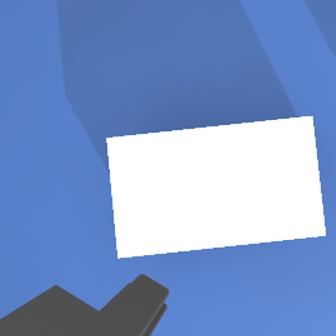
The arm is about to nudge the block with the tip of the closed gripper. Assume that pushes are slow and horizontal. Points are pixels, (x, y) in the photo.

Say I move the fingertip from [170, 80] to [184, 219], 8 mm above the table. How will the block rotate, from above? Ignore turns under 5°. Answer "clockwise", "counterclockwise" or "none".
counterclockwise

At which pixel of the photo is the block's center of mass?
[220, 183]
